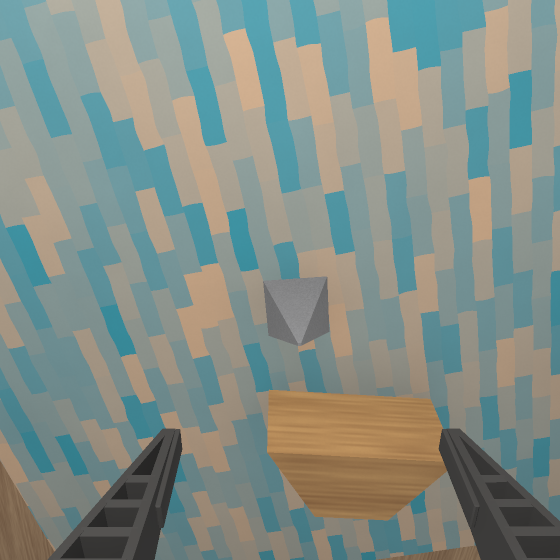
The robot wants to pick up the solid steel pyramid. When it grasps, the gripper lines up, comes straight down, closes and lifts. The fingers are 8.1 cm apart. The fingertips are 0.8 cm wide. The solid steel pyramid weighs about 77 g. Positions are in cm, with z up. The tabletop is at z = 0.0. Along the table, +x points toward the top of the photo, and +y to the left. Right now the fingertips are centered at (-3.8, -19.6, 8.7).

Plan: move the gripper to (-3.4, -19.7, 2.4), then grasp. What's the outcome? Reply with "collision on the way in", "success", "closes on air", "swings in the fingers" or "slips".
success
